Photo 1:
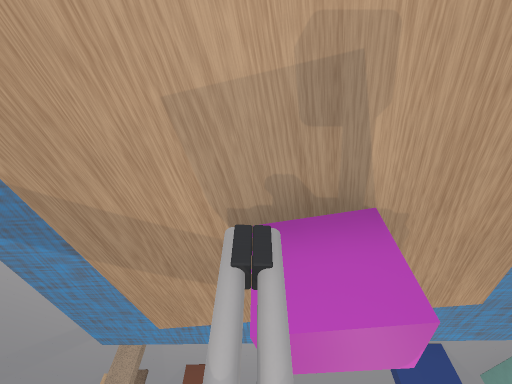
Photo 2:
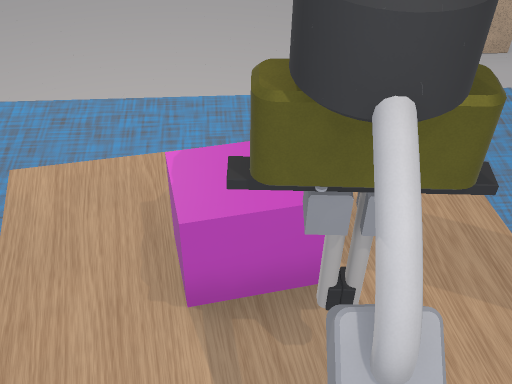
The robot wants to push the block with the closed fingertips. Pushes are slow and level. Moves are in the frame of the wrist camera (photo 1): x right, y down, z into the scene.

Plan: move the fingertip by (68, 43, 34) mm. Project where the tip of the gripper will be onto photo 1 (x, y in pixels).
(383, 307)

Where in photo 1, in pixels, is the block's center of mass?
(325, 289)

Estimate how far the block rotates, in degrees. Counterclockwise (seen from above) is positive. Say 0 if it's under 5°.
-21

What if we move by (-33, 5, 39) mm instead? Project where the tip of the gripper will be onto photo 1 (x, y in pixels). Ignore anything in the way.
(193, 232)

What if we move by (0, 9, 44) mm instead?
(253, 238)

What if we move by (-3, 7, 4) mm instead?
(246, 253)

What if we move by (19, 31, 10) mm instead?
(297, 304)
